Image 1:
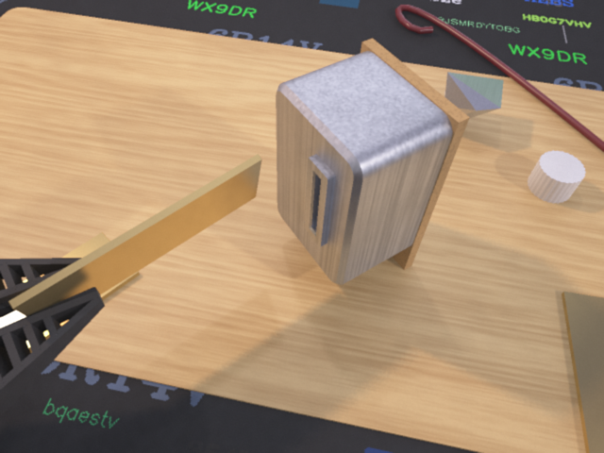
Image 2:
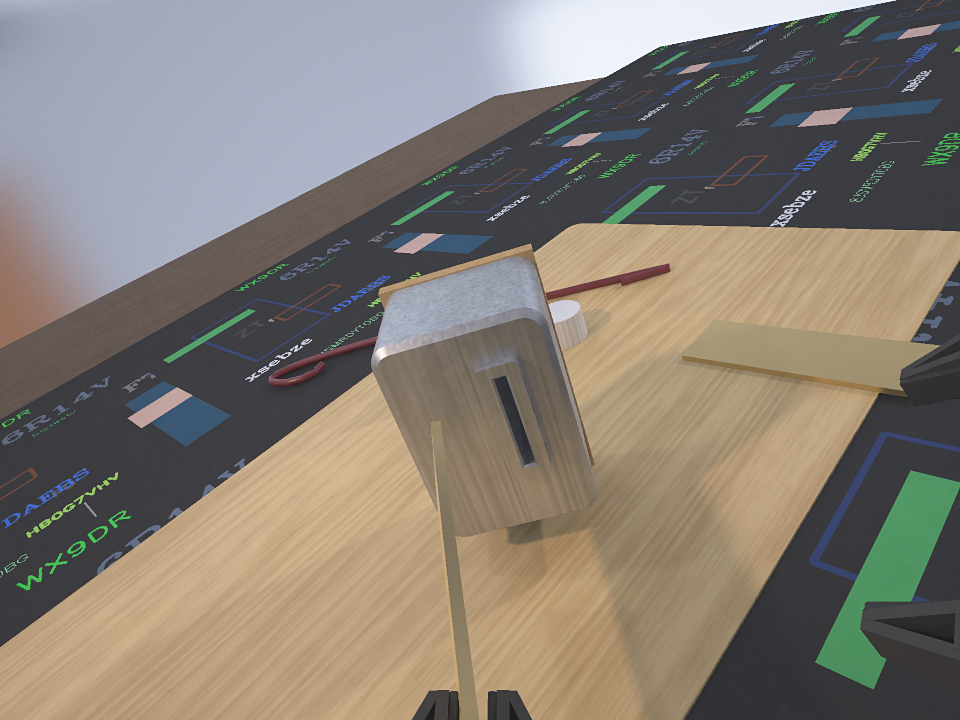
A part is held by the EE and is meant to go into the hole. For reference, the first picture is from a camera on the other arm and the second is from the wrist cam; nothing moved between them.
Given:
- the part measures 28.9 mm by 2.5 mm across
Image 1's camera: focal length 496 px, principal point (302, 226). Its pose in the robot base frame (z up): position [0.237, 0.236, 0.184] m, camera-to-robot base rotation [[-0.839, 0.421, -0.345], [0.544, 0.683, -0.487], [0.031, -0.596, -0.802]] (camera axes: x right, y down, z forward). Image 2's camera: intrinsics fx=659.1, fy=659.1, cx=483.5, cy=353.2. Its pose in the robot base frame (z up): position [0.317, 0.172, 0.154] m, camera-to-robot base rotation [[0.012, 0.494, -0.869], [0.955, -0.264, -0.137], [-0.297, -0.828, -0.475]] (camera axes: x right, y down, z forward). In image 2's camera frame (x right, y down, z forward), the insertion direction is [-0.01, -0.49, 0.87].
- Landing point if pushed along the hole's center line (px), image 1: (282, 165)
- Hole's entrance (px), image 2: (515, 423)
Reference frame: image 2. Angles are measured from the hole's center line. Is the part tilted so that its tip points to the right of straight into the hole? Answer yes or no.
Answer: no
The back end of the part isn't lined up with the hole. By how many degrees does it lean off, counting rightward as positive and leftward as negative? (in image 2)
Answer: +7°
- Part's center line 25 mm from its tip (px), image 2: (447, 537)
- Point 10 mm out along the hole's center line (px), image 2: (517, 446)
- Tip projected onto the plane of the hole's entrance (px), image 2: (440, 440)
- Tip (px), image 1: (257, 176)
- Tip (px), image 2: (438, 465)
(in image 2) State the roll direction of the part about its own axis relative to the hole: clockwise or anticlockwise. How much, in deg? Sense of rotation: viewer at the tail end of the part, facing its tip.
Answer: 16° clockwise
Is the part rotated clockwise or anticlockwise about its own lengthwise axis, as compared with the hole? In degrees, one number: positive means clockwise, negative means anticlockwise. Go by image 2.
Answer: +16
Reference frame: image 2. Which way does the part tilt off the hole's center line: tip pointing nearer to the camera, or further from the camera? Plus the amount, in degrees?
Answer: 1° nearer
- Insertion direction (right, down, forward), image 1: [0.84, -0.42, 0.35]
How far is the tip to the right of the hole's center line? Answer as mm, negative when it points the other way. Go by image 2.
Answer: -20.4
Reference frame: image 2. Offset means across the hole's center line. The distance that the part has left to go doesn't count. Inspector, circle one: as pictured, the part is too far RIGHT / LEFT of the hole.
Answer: Left
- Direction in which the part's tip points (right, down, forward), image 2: [-0.13, -0.51, 0.85]
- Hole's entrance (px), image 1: (314, 205)
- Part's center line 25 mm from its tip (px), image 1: (197, 213)
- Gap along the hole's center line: 10.5 mm
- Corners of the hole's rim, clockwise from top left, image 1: (314, 172), (319, 179), (315, 234), (310, 228)
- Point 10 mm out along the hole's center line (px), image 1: (289, 217)
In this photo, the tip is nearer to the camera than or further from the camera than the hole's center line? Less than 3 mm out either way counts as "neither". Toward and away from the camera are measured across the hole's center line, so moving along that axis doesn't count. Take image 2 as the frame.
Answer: Further
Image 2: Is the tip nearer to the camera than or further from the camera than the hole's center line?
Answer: Further
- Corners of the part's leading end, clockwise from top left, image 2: (430, 421), (440, 420), (446, 506), (437, 507)
